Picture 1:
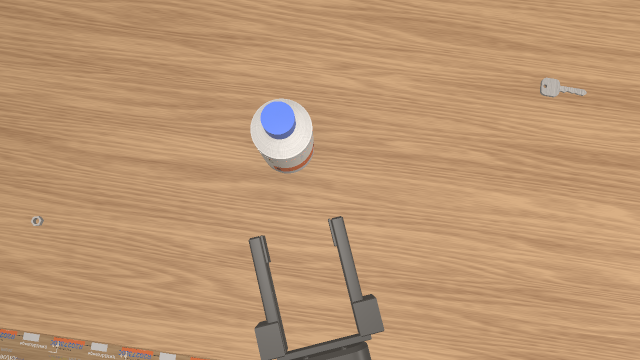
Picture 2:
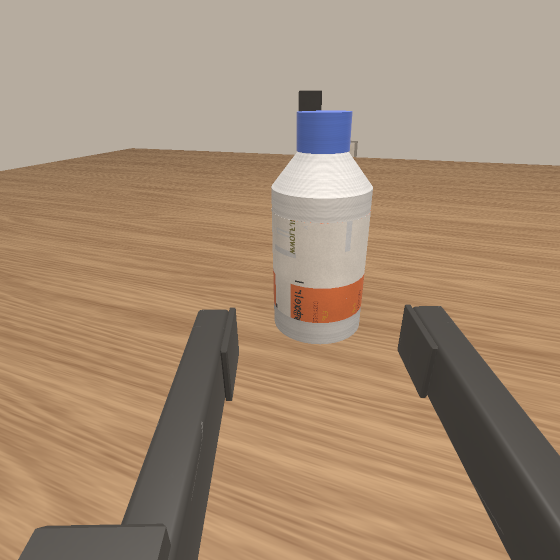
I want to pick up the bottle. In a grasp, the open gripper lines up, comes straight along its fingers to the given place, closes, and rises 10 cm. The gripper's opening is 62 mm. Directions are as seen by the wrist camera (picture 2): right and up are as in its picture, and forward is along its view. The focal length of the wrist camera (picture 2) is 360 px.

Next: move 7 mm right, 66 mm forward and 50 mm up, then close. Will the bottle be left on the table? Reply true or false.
false

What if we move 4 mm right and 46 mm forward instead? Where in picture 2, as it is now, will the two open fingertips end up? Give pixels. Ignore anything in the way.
[255, 317] and [377, 315]
